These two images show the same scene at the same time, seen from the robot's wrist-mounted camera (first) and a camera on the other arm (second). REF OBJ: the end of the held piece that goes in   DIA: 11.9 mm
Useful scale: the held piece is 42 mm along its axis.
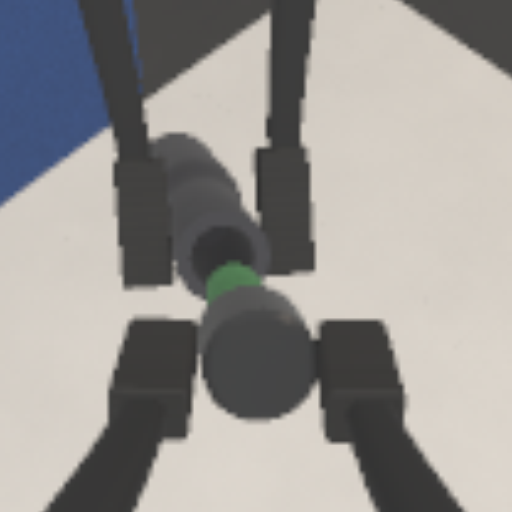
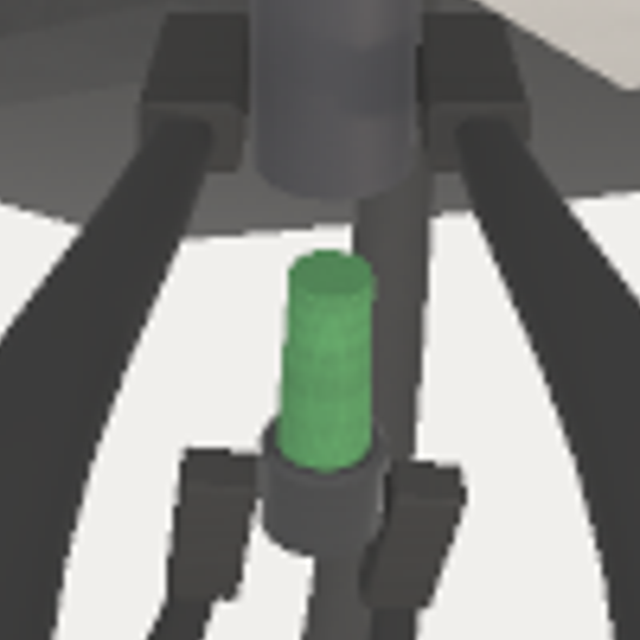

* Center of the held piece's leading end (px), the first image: (234, 291)
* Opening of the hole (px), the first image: (222, 257)
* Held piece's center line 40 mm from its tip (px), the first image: (259, 363)
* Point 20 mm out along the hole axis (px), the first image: (235, 281)
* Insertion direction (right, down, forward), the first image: [-0.16, -0.18, 0.97]
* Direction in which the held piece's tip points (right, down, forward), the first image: [-0.14, -0.20, 0.97]
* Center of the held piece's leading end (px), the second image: (331, 273)
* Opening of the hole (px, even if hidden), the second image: (333, 158)
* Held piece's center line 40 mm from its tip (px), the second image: (320, 508)
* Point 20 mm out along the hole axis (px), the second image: (332, 301)
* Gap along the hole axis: 17.6 mm
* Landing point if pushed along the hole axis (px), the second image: (331, 147)
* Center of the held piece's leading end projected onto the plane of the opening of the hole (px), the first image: (222, 270)
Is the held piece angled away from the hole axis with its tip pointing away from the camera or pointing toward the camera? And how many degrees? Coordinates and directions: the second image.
Toward, 1°
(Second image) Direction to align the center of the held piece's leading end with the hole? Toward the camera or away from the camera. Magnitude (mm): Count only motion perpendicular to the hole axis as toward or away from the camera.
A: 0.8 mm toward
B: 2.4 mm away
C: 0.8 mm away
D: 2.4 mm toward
D
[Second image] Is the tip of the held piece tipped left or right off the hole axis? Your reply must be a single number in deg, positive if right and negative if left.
2
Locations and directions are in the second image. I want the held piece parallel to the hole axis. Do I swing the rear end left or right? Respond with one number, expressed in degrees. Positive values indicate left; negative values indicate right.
-2
